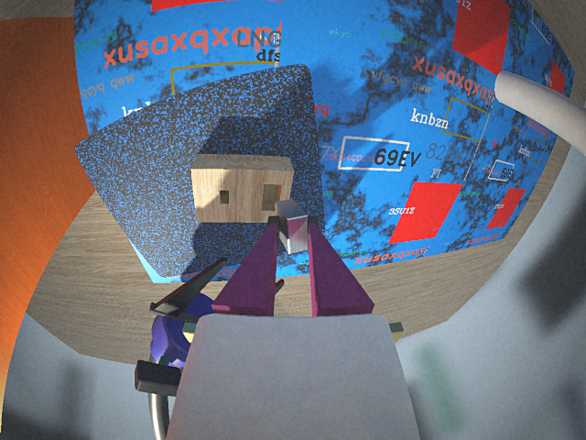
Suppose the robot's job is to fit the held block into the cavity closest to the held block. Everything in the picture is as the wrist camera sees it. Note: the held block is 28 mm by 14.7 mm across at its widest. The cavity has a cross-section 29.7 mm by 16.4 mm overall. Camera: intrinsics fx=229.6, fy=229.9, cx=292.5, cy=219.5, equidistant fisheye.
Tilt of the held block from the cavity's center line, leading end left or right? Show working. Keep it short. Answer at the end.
Leading end at (284, 215)
30 mm back along its center line: (296, 233)
If it were straight, that would be at (290, 242)
The difference has a component of 7.7 px right
At about 1.42 px/mm, that's 7.7 / 1.42 = 5.4 mm
Its tail end leans asin(5.4 / 30) = 10° that way, so its leading end points left
So: left
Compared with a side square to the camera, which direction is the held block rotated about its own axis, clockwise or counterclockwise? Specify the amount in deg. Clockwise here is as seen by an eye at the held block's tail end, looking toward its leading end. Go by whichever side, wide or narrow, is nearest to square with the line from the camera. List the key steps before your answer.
Across its leading end, its midline runs from (276, 217) to (292, 214)
Square to the camera, that would run from (277, 220) to (291, 211)
So it's rolled about 27° clockwise
So: 27 deg clockwise
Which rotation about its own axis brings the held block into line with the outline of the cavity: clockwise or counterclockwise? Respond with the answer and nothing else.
clockwise
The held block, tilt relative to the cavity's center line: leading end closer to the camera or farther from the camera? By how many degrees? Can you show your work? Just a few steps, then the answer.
Leading end at (284, 215)
30 mm back along its center line: (296, 233)
If it were straight, that would be at (290, 242)
The difference has a component of 6.1 px closer to the camera
At about 0.99 px/mm, that's 6.1 / 0.99 = 6.2 mm
Its tail end leans asin(6.2 / 30) = 12° that way, so its leading end points farther from the camera
So: 12 deg farther
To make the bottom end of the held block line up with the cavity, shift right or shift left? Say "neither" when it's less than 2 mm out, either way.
left
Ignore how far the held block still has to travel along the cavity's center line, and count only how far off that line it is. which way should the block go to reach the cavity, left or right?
left
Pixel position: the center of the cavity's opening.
(271, 198)
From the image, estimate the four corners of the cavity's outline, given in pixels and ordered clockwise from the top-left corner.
(263, 184), (282, 184), (278, 211), (261, 210)
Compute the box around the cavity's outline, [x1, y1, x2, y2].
[261, 184, 282, 211]
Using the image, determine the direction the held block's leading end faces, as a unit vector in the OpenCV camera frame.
[-0.32, -0.43, 0.85]
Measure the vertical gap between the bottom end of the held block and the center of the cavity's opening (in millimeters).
31.4
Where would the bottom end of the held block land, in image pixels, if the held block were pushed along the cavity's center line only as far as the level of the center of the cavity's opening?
(279, 194)
